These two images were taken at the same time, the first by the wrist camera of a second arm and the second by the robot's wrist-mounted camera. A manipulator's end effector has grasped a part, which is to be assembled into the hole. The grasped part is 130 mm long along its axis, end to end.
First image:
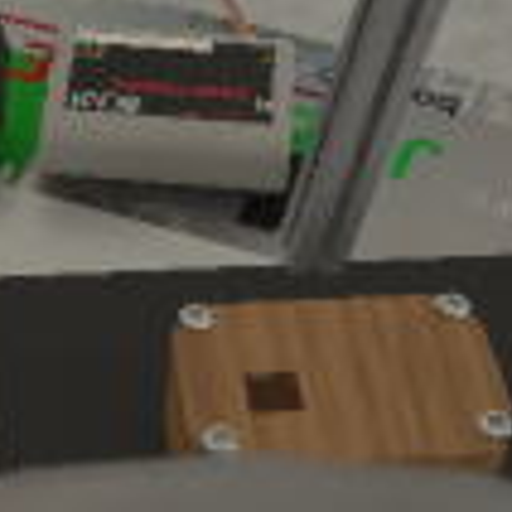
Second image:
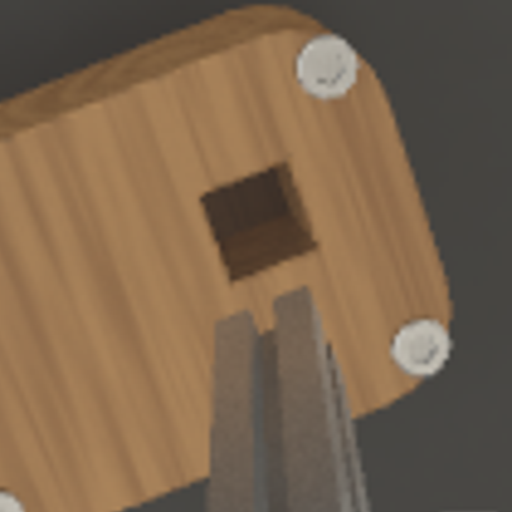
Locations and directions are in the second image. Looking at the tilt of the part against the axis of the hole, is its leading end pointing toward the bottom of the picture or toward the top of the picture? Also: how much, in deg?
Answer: 2 degrees down

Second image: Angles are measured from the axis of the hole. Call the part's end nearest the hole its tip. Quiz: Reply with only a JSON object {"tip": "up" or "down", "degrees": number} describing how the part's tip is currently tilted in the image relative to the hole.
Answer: {"tip": "down", "degrees": 2}

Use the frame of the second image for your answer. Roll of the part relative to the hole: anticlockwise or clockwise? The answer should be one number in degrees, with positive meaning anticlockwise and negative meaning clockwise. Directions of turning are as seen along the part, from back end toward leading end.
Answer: 2

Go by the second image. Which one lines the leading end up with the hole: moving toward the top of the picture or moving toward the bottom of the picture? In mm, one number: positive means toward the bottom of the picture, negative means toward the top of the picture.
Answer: -6.2

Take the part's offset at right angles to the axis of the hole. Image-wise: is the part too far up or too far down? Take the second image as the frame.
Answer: Too far down

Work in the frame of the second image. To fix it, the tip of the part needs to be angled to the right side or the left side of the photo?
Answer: It needs to be angled to the left side.

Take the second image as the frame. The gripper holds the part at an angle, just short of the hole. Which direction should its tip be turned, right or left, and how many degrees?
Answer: Left, 8 degrees
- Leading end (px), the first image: [310, 254]
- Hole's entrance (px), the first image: [273, 390]
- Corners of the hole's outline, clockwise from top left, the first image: [242, 372], [295, 370], [304, 408], [250, 411]
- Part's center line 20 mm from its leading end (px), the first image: [340, 169]
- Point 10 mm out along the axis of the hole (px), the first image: [279, 353]
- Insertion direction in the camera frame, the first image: [-0.03, 0.62, 0.78]
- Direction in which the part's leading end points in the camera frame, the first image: [-0.15, 0.56, 0.81]
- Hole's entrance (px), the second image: [259, 223]
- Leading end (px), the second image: [279, 348]
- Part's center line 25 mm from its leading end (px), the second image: [284, 413]
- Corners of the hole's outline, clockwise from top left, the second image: [199, 196], [287, 161], [318, 249], [232, 284]
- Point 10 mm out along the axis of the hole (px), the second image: [273, 243]
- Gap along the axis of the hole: 29.5 mm
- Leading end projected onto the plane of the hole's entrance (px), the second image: [239, 279]
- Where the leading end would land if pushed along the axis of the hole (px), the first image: [290, 371]

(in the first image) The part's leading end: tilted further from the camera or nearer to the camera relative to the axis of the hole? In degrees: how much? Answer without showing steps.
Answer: 3 degrees further

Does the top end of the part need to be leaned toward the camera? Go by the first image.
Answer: No
